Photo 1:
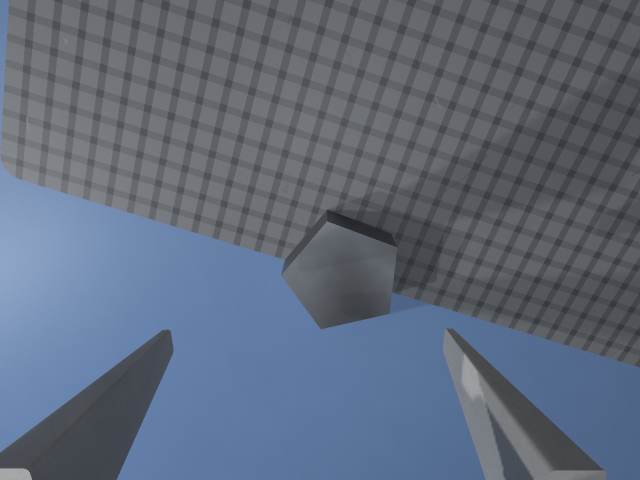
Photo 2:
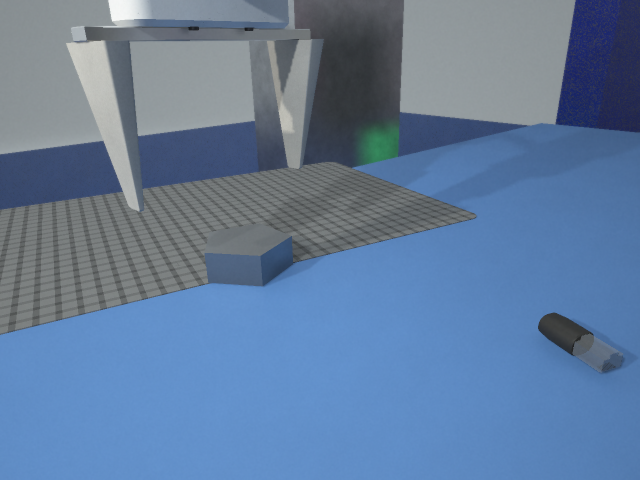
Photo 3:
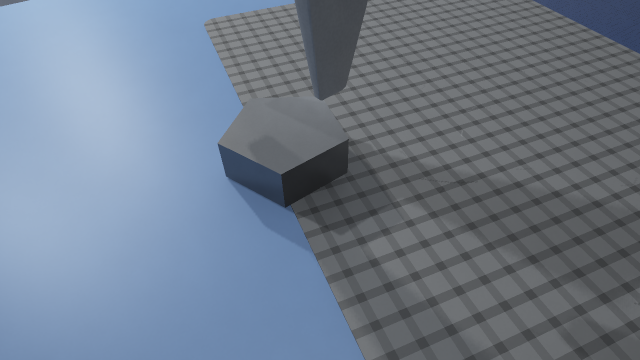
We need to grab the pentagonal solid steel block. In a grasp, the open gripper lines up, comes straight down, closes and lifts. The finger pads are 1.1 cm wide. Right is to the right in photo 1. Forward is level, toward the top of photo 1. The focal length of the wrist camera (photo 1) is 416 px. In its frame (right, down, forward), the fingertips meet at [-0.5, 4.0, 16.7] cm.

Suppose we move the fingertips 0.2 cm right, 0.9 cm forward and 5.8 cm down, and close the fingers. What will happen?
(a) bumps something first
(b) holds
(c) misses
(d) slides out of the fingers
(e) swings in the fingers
b

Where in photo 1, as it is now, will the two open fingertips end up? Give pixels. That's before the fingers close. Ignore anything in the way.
[212, 264] and [420, 262]

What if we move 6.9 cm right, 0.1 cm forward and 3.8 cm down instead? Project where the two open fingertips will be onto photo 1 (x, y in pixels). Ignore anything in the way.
[340, 296] and [568, 295]

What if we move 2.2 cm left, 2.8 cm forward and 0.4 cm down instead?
[110, 272] and [390, 270]

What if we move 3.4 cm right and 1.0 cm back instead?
[258, 362] and [526, 362]

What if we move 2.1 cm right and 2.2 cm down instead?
[236, 313] and [478, 311]

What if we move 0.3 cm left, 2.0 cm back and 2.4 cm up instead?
[148, 423] and [448, 423]

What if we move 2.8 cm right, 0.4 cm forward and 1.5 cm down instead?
[248, 314] and [502, 312]

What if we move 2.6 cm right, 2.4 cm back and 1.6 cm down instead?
[246, 367] and [486, 367]
